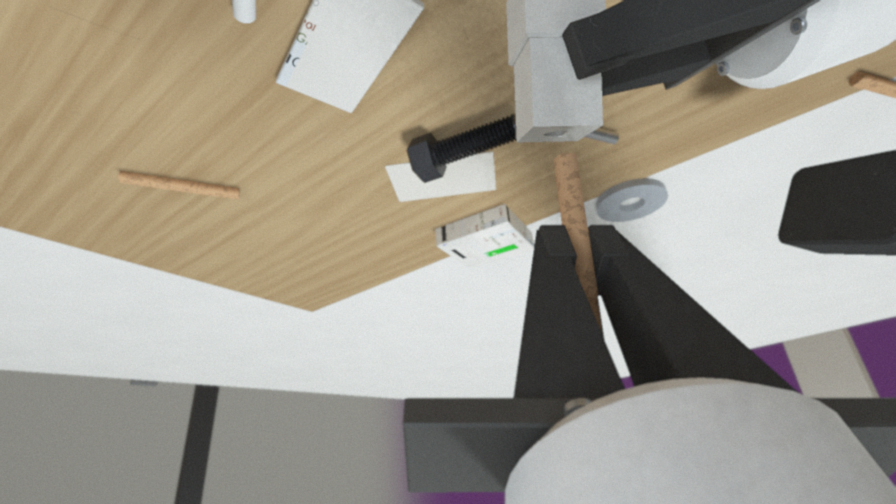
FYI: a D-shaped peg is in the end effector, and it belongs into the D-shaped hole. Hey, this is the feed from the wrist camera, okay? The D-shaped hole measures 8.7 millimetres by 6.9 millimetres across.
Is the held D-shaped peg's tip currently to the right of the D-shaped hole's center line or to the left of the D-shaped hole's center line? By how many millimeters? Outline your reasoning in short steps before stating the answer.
Leading end at (566,159), D-shaped hole at (557,134)
Gap along the axis ≈ 8.7 mm
Pushed straight in, it lands at (565,133)
Its miss has a component of 8.2 px to the right
Scale that way ≈ 3.15 px/mm
Offset = 8.2 / 3.15 = 2.6 mm
Answer: 2.6 mm right
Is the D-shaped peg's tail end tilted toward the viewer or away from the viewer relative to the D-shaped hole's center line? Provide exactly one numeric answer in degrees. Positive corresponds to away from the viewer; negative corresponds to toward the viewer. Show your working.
If it were straight, the D-shaped peg would be seen about 81° from end-on
It's seen about 55° from end-on
Its tail end leans 81 - 55 = 26° toward the viewer, so its leading end points away from the viewer
Answer: -26
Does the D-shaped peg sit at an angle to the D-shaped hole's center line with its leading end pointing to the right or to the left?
left
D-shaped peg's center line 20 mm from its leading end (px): (573,213)
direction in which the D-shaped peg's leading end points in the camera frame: [-0.01, -0.90, 0.43]
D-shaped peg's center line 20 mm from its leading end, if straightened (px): (568,221)
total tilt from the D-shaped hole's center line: 26 degrees
